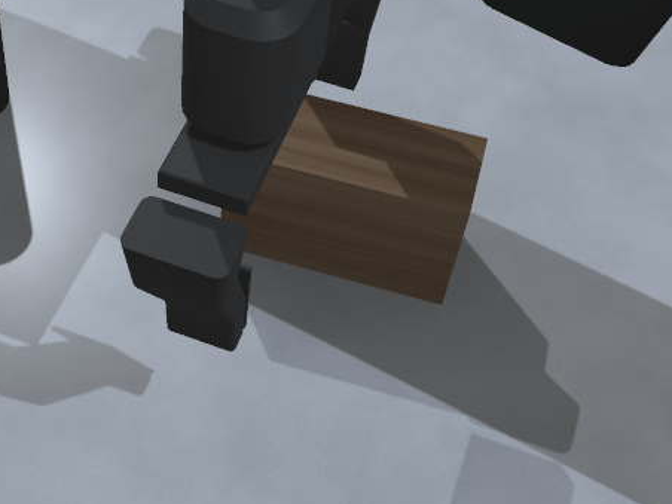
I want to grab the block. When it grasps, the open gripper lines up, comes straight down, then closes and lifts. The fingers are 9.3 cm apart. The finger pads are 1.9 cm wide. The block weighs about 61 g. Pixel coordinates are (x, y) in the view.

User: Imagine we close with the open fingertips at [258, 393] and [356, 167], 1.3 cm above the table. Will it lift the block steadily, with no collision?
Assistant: Yes
